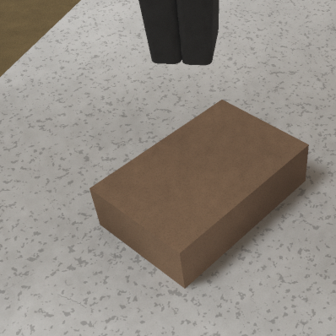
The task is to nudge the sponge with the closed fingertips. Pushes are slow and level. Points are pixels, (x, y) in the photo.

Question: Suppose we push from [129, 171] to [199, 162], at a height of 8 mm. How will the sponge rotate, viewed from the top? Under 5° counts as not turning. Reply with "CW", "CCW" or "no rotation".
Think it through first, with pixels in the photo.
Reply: In the photo, it goes mostly right.
The center of mass is at [205, 184]. Projected to the push's height, it's at [206, 193].
The push's line passes above the center of mass.
Pushing right, above the center of mass, turns it clockwise.
Answer: CW
